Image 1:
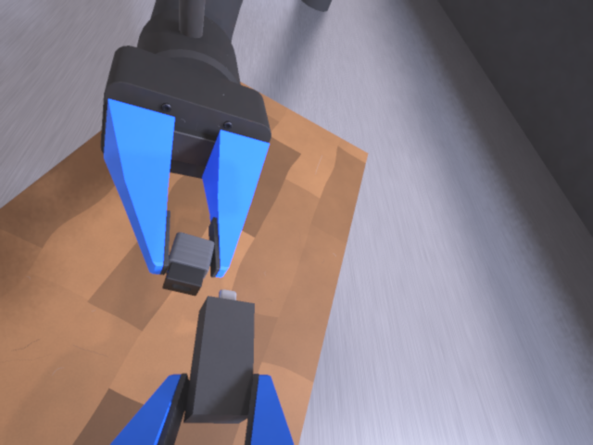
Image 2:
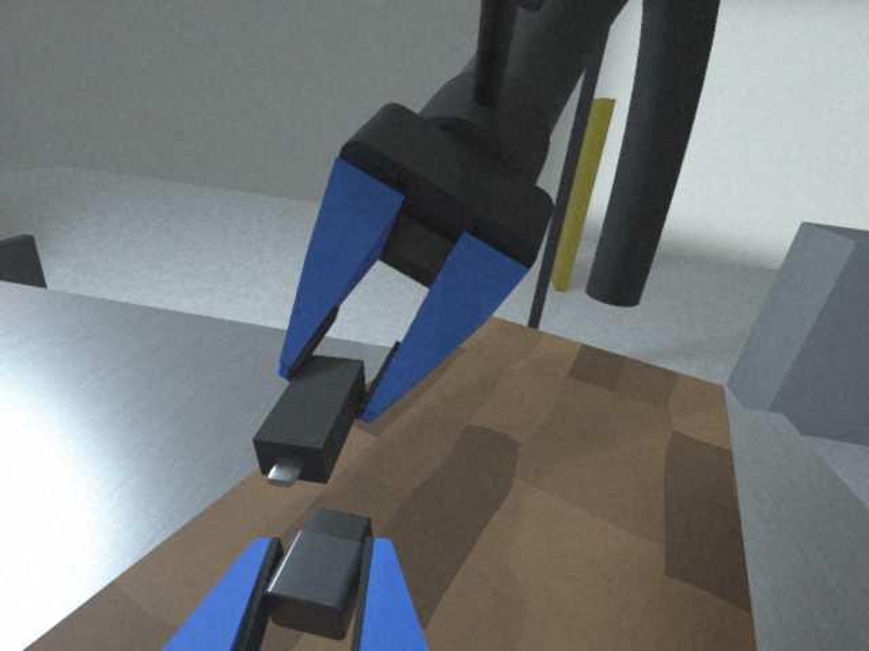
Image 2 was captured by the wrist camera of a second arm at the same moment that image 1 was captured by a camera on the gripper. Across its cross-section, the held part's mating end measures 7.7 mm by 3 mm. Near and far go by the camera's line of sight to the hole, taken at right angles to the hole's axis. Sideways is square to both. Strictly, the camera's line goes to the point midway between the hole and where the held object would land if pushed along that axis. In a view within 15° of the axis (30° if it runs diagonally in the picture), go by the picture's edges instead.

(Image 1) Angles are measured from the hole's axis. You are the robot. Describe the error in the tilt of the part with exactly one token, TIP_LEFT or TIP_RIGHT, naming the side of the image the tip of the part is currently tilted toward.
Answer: TIP_LEFT

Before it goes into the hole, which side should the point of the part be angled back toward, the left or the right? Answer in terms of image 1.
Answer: It should be angled back toward the right.

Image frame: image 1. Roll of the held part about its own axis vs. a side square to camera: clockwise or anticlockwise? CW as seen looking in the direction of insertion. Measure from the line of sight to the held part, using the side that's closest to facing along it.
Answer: Clockwise

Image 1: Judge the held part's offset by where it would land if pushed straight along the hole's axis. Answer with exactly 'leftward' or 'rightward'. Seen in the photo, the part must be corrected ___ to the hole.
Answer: leftward

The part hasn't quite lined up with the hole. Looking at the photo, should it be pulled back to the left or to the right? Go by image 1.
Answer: It should be pulled back to the left.

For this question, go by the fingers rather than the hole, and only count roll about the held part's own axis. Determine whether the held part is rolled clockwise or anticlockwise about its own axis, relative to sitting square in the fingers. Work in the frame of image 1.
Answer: Clockwise
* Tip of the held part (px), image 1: (227, 291)
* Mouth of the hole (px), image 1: (181, 287)
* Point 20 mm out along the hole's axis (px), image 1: (169, 332)
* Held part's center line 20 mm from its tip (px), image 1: (224, 337)
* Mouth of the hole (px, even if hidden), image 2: (345, 524)
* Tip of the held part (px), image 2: (279, 483)
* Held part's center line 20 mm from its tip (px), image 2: (308, 429)
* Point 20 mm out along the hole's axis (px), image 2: (370, 467)
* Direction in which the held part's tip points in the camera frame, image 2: [-0.16, 0.52, -0.84]
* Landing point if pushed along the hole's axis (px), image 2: (275, 488)
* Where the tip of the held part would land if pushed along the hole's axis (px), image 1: (228, 288)
